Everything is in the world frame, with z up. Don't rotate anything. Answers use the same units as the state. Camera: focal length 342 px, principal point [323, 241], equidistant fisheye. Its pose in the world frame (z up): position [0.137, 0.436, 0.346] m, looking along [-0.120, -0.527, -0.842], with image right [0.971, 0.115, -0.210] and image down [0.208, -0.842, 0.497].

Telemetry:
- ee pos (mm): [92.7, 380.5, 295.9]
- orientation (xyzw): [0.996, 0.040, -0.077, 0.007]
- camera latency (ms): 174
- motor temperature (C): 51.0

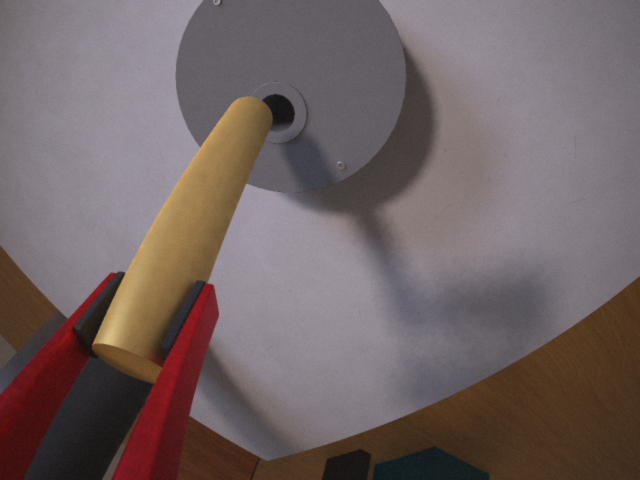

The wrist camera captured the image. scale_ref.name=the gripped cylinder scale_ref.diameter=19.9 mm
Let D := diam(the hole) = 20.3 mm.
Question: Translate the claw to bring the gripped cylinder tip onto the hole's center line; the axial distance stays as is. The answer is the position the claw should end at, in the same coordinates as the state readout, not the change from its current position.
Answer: [93.4, 377.1, 295.9]
